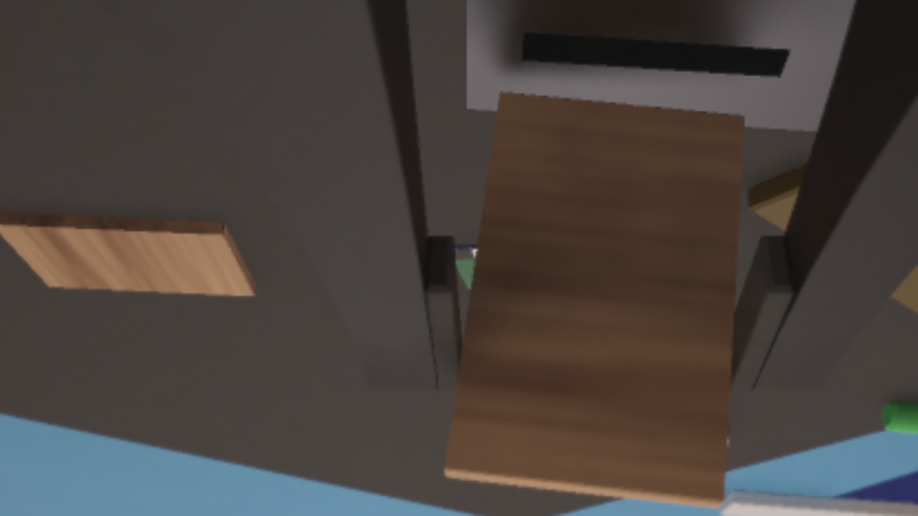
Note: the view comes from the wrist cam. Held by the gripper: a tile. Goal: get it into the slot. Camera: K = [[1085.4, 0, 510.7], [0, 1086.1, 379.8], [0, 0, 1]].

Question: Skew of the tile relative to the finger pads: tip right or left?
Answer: Right
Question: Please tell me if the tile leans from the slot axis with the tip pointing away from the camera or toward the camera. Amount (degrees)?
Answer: Toward, 3.9°
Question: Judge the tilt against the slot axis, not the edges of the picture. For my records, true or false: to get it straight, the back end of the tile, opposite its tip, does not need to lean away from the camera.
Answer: True
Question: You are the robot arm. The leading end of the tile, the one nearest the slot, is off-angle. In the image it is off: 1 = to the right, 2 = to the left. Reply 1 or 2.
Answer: 1
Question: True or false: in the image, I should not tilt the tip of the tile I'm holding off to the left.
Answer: False
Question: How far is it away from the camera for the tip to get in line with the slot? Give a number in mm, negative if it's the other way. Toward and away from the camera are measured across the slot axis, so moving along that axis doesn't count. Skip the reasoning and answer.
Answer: -4
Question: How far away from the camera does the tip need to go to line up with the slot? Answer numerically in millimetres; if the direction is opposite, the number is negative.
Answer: -4
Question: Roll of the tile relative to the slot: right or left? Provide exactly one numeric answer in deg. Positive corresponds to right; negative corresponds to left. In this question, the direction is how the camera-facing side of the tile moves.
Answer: -2.3
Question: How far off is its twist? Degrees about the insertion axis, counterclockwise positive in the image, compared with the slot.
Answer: +2.3
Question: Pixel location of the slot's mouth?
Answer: (654, 55)
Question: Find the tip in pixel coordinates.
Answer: (620, 109)
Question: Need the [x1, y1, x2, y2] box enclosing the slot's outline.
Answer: [521, 32, 791, 77]
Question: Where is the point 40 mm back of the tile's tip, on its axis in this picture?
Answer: (585, 456)
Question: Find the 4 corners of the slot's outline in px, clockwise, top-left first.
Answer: (523, 32), (791, 49), (780, 77), (521, 60)
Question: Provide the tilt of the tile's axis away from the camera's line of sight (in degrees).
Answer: 55.3°
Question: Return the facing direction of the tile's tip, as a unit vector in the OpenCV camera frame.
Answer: [0.12, -0.93, 0.35]
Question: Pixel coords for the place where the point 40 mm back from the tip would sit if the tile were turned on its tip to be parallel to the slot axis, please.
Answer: (618, 448)
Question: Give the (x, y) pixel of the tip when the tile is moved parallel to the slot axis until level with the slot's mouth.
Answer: (620, 82)
